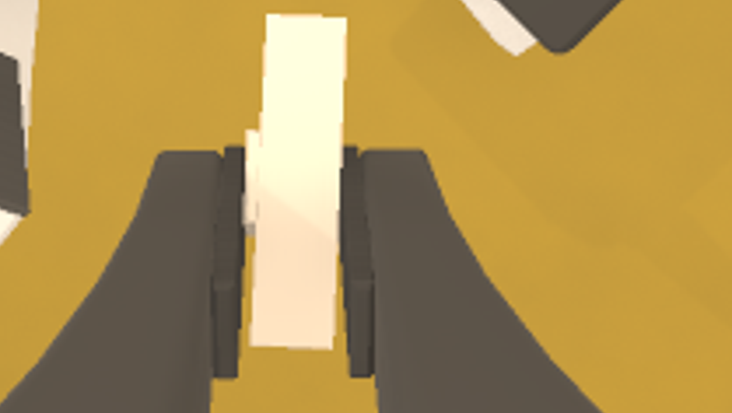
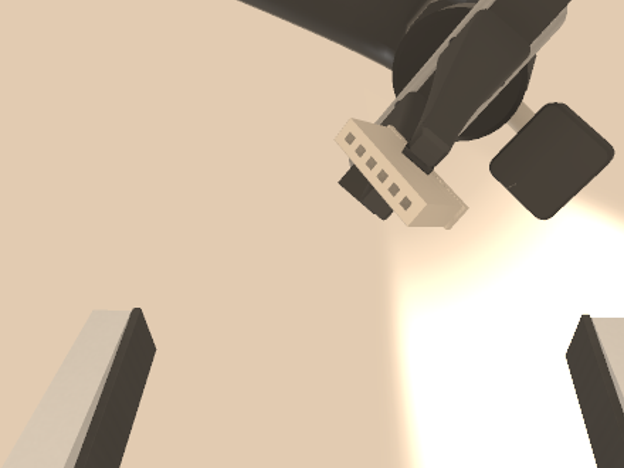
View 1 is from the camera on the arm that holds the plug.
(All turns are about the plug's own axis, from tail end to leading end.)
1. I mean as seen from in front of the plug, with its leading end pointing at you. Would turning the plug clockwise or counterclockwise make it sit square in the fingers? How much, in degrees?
3 degrees clockwise
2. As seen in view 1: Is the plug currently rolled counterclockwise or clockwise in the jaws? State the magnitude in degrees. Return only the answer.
3 degrees clockwise
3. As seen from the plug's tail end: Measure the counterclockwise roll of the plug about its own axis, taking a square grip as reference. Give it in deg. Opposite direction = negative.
-3
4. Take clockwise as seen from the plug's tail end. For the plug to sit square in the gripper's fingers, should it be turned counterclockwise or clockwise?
counterclockwise
